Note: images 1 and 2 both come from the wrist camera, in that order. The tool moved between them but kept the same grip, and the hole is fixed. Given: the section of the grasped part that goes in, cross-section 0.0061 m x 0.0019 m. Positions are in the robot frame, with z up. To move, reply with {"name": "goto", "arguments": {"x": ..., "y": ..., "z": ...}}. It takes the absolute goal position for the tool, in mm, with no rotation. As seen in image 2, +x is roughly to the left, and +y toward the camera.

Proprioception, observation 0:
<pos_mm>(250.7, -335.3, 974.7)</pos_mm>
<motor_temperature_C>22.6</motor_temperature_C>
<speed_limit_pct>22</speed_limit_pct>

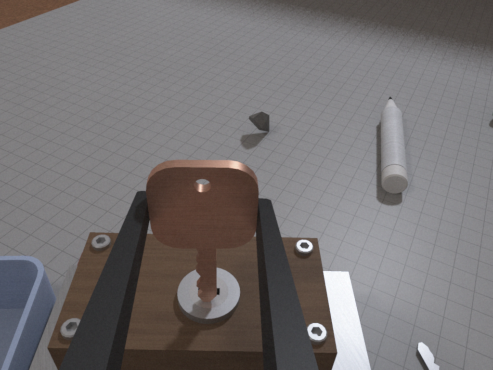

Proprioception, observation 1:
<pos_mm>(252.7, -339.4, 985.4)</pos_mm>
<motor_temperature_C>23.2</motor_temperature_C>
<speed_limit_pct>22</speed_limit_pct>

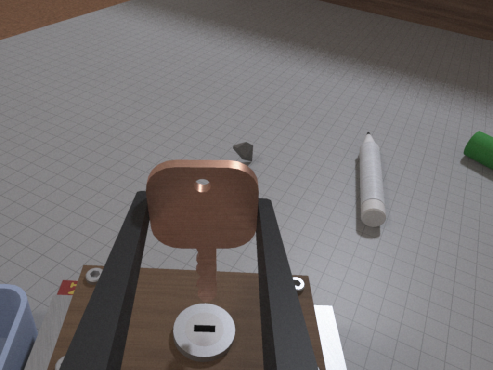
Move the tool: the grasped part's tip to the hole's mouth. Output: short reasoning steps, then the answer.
Now at (252.7, -339.4, 985.4)
Move by (-0.2, 2.9, -10.7)
x: 252.7 - 0.2 = 252.5
y: -339.4 + 2.9 = -336.5
z: 985.4 - 10.7 = 974.7
=> {"name": "goto", "arguments": {"x": 252.5, "y": -336.5, "z": 974.7}}
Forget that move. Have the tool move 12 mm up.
{"name": "goto", "arguments": {"x": 252.7, "y": -339.4, "z": 997.4}}
